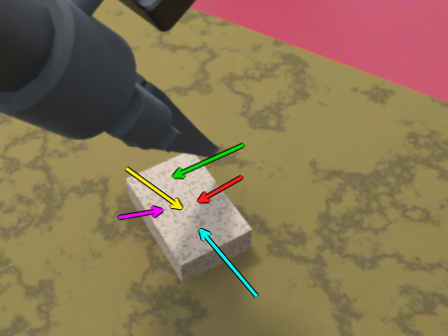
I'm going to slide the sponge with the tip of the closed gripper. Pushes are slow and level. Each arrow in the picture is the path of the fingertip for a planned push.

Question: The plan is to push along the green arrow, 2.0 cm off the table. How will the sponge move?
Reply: It slides, and turns counterclockwise by about 30° (seen from above).
